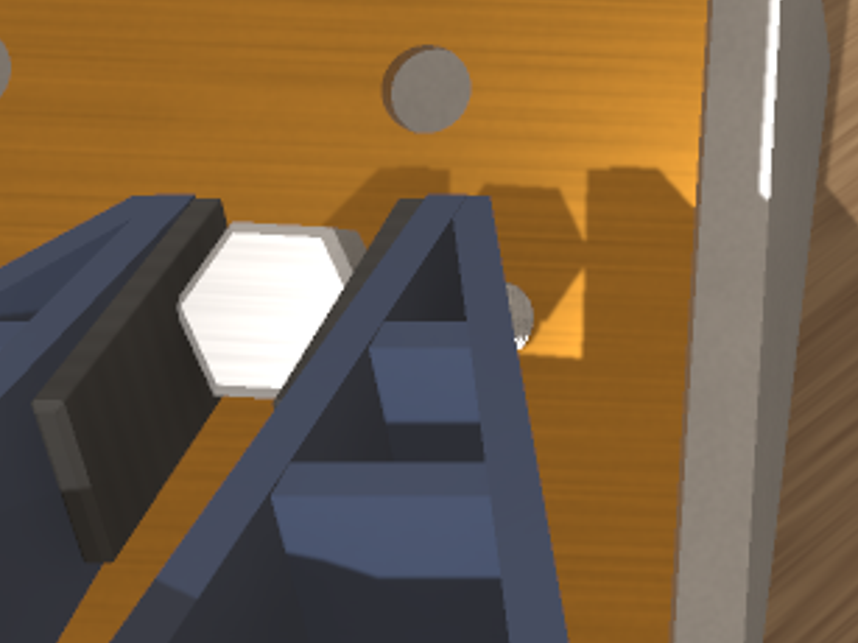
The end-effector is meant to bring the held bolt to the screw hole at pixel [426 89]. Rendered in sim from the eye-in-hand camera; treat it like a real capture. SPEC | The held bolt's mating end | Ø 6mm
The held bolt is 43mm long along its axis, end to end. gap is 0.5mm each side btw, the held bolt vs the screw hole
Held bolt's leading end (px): [496, 318]
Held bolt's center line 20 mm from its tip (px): [409, 315]
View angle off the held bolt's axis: 15.8 deg
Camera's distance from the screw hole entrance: 15.8 cm
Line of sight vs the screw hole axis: 19.2 deg
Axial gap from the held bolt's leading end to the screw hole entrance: 0.0019 m
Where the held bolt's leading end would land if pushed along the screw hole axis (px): [503, 319]
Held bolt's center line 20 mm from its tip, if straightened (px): [409, 315]

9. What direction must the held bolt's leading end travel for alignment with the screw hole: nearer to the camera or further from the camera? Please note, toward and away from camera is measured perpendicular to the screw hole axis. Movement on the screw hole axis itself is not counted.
Further
